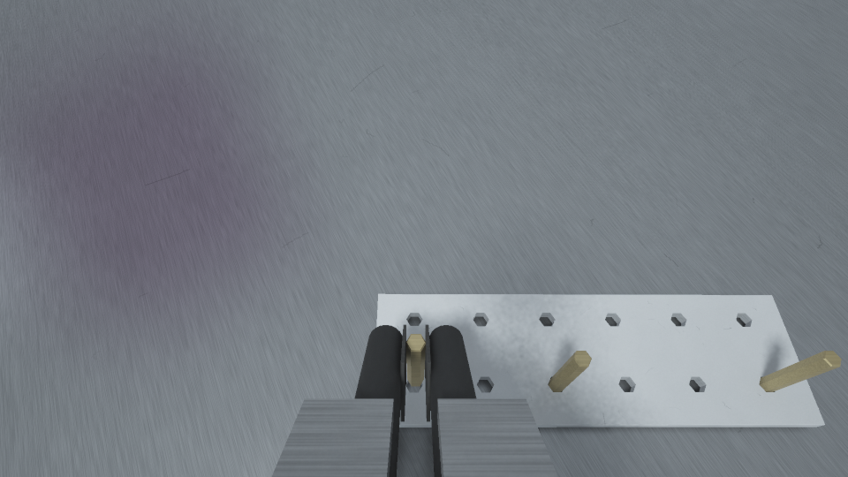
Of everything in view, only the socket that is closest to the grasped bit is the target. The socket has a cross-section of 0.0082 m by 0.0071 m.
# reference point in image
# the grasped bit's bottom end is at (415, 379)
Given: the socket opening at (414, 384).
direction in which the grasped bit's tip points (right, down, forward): [-0.02, 0.51, 0.86]
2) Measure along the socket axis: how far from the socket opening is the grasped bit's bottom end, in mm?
Hard to tell when looking along the axis: probably 0 to 22 mm. A look from the side would help.
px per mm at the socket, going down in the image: 2.2
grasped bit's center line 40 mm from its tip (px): (415, 350)
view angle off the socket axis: 14°
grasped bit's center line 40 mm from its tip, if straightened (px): (415, 350)
